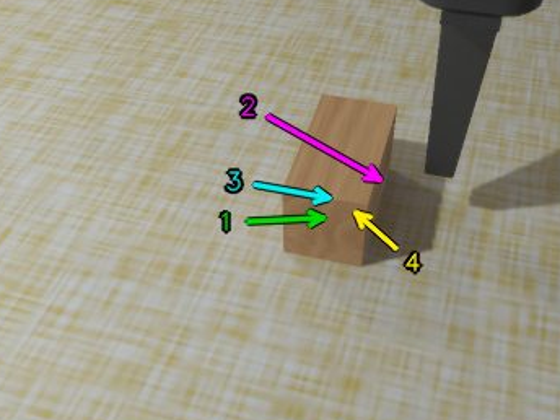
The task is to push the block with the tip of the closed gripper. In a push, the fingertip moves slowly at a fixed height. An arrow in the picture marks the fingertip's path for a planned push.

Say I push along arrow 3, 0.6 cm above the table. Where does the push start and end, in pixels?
From (255, 184) to (328, 198)

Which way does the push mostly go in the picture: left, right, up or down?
right

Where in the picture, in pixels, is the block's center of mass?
(341, 177)

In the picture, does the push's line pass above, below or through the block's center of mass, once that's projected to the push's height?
Through it

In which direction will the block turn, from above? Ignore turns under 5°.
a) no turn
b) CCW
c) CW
a
